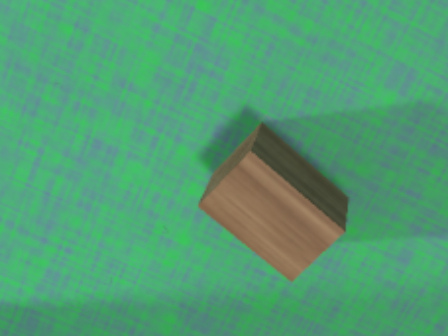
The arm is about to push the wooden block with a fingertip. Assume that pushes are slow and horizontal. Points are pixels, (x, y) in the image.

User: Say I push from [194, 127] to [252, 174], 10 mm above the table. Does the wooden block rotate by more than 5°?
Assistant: No.
